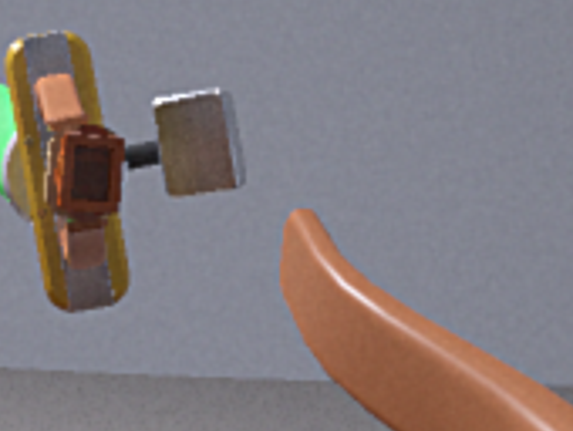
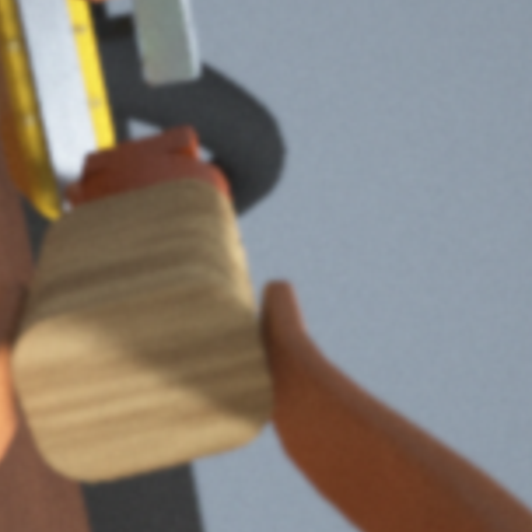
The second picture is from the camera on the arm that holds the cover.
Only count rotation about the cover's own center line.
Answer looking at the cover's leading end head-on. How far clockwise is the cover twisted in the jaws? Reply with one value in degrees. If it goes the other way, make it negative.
+15
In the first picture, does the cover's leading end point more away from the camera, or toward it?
toward
